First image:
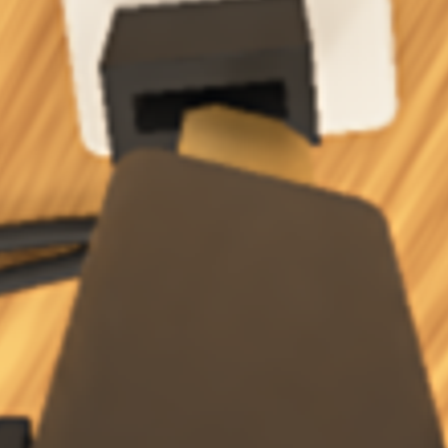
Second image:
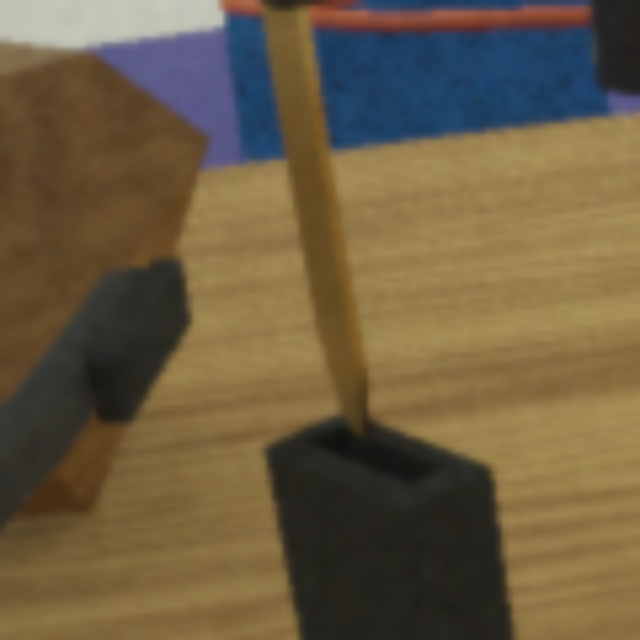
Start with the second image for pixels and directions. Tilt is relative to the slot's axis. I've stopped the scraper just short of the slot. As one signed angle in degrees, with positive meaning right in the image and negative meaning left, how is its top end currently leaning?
-2°

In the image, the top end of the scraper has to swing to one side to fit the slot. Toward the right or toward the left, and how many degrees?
Toward the right, 2°

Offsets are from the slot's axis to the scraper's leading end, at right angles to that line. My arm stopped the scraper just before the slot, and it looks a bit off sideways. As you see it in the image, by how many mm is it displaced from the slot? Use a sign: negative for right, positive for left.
+1.3 mm

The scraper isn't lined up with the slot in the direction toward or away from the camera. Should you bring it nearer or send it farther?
Nearer

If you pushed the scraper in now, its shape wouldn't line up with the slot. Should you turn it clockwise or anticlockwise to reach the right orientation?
Turn it anticlockwise.

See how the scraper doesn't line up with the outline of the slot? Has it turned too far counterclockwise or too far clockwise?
clockwise

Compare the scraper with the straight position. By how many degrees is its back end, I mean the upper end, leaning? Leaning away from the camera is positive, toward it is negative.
-2°
